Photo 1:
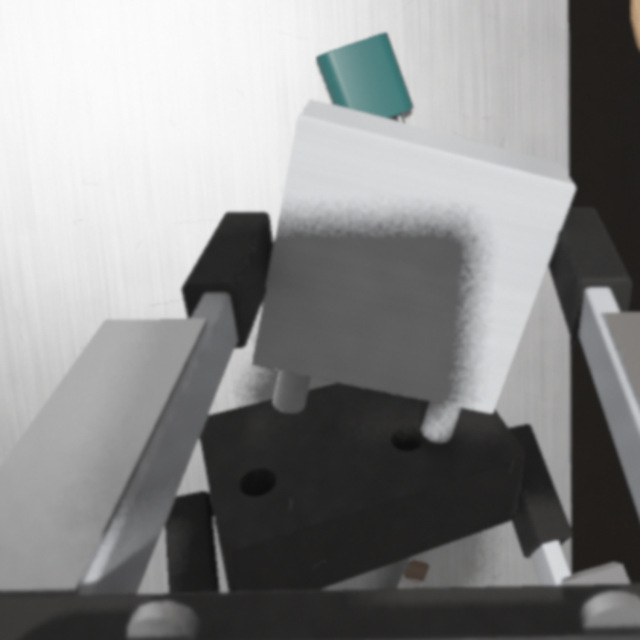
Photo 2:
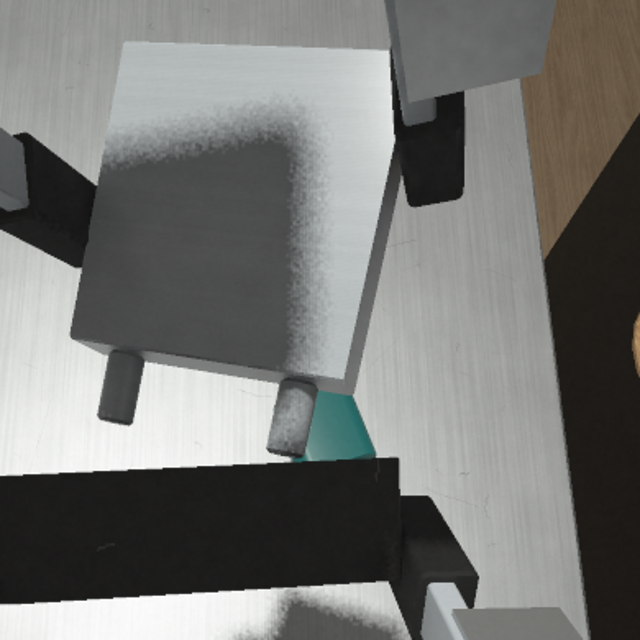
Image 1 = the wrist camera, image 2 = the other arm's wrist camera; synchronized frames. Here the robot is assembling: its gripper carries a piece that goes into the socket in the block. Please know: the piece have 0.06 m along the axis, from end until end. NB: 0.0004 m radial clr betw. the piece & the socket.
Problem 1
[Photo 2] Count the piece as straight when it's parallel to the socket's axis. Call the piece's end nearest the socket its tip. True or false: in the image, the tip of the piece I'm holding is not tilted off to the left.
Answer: False
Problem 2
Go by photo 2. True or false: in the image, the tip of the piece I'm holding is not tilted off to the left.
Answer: False
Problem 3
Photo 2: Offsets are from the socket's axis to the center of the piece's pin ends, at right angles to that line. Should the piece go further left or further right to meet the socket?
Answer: left
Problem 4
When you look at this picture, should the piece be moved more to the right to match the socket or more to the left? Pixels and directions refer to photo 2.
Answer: left
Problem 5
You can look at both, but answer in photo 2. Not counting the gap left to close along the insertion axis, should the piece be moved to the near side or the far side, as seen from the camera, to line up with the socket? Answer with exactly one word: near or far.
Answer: near
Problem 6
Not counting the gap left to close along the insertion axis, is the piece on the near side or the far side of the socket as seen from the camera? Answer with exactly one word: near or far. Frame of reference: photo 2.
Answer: far
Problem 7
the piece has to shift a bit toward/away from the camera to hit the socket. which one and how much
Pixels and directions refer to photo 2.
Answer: toward, 4.0 mm
